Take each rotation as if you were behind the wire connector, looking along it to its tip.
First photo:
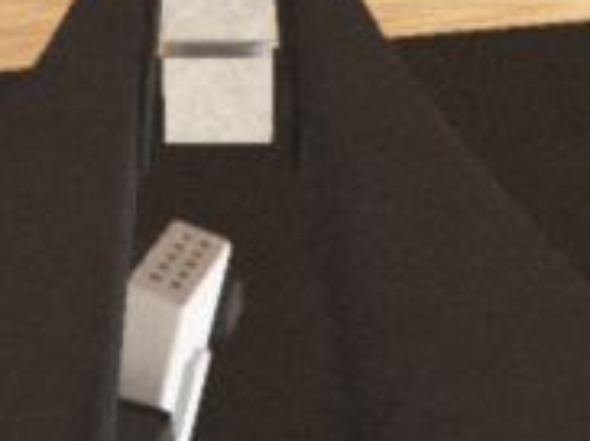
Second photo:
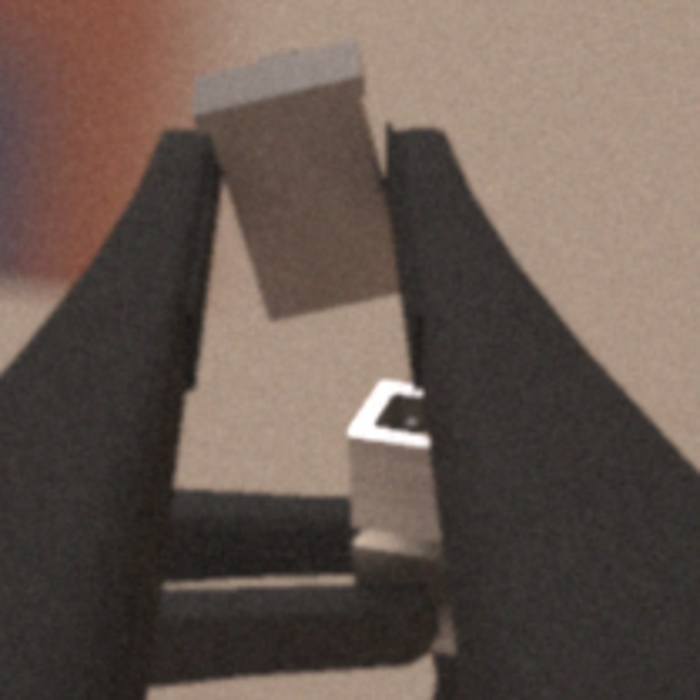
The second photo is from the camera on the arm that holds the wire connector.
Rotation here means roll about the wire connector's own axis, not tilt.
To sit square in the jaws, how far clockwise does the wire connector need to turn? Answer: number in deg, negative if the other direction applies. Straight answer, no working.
1.5
